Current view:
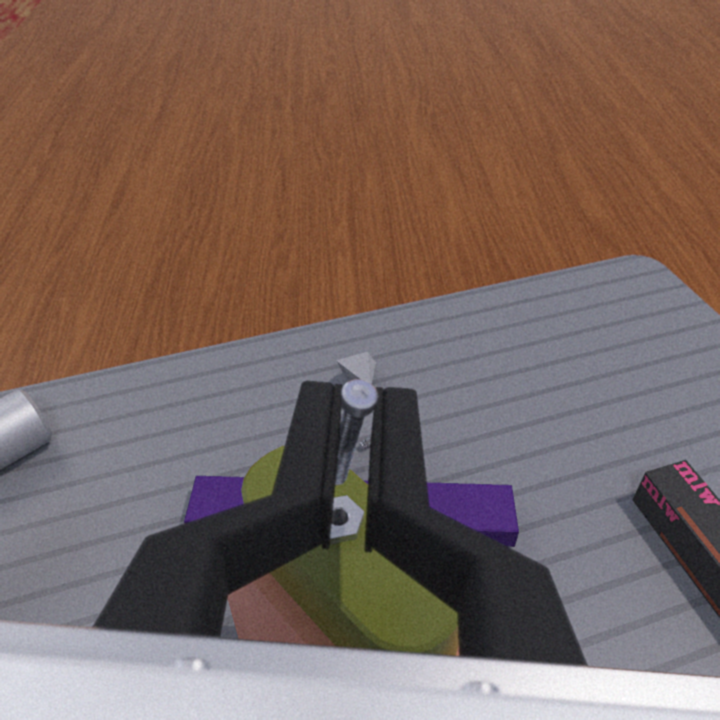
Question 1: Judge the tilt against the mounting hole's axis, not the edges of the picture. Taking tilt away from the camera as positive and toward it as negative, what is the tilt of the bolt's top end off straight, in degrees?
-7.2°
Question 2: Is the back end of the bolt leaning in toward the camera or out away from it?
toward
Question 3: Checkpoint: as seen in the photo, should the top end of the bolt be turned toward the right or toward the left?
left
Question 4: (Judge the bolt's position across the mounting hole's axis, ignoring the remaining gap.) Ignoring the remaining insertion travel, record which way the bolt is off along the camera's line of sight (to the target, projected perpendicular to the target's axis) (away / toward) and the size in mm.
Toward, 0.9 mm
